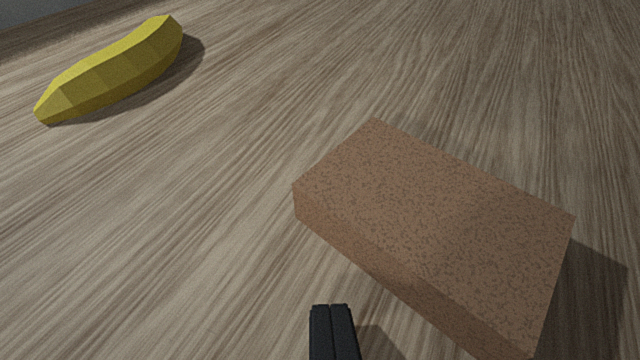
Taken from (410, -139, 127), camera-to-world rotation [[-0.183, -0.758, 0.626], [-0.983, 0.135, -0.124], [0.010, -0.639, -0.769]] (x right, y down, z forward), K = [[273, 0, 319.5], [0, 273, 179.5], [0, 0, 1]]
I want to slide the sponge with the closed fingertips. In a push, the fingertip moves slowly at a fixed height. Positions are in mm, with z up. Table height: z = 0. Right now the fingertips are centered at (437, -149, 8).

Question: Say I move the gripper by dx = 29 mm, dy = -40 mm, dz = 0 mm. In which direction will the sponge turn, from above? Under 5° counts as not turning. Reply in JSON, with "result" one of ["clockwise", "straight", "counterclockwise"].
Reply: {"result": "straight"}
